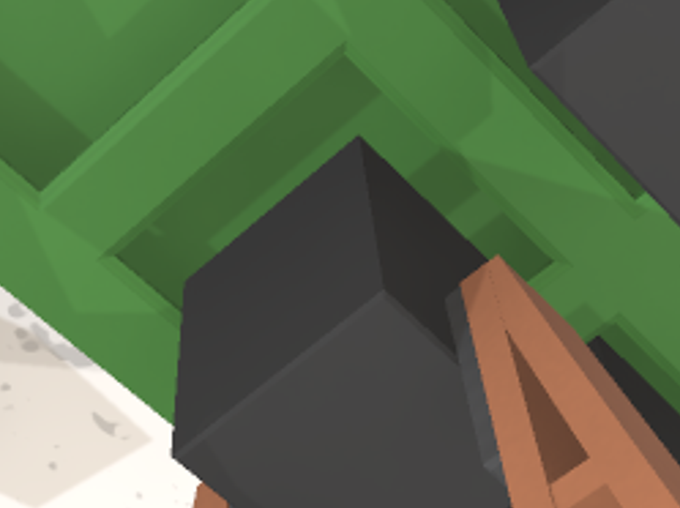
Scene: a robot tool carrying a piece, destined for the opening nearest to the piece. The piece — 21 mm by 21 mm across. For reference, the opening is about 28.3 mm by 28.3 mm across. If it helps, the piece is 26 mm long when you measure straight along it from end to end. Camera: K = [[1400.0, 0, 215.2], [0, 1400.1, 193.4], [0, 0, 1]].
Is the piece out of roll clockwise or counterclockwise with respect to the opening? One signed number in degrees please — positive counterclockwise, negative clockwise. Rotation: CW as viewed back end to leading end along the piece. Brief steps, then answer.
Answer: Across its leading end, its midline runs from (265, 349) to (439, 210)
Matched to the opening, that would run from (265, 349) to (439, 210)
So it's rolled about 0°
Final answer: 0
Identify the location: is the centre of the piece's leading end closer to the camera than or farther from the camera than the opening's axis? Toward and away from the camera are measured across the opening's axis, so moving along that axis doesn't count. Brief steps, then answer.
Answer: Leading end at (349, 281), opening at (334, 263)
Gap along the axis ≈ 1.5 mm
Pushed straight in, it lands at (348, 273)
Its miss has a component of 11.5 px farther from the camera
Scale that way ≈ 9.45 px/mm
Offset = 11.5 / 9.45 = 1.2 mm
Final answer: Farther
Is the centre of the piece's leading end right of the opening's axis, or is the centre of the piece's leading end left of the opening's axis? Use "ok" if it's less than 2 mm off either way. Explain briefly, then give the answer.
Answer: Leading end at (349, 281), opening at (334, 263)
Gap along the axis ≈ 1.5 mm
Pushed straight in, it lands at (348, 273)
Its miss has a component of 12.9 px right
Scale that way ≈ 11.06 px/mm
Offset = 12.9 / 11.06 = 1.2 mm
Final answer: ok
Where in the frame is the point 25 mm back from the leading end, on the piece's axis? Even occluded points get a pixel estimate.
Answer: (371, 458)
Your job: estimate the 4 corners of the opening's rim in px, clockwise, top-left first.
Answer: (113, 260), (345, 58), (555, 266), (325, 440)
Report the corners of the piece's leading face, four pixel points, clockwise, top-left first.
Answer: (184, 279), (358, 132), (515, 284), (341, 415)
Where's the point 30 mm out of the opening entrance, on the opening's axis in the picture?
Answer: (358, 477)
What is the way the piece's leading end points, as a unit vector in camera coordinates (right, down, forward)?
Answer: [0.02, -0.47, 0.88]
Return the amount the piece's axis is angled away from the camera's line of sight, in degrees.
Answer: 32 deg
